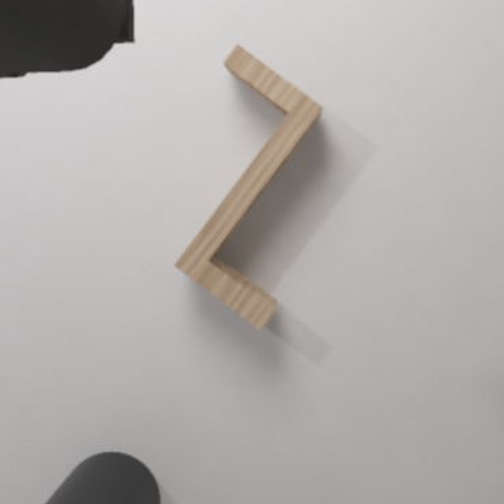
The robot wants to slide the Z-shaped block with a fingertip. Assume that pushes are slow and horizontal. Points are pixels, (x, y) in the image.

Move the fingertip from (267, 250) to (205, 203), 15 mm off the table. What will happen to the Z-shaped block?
It slides, and turns clockwise by about 25° (seen from above).
